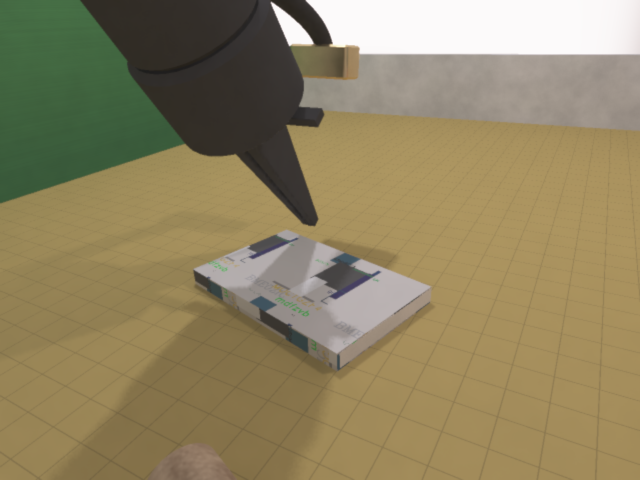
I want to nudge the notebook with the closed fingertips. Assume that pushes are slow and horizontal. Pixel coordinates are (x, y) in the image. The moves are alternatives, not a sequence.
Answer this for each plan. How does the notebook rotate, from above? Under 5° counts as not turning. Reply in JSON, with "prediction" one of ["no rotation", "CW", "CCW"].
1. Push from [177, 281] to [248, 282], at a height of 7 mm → {"prediction": "CW"}
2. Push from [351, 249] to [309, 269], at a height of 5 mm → {"prediction": "CCW"}
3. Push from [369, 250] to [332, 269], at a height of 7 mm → {"prediction": "no rotation"}
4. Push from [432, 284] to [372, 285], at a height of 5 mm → {"prediction": "CW"}
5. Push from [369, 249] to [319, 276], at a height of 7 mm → {"prediction": "no rotation"}
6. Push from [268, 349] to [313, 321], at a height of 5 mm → {"prediction": "CCW"}
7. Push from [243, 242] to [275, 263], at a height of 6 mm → {"prediction": "no rotation"}
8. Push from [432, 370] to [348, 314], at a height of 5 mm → {"prediction": "no rotation"}
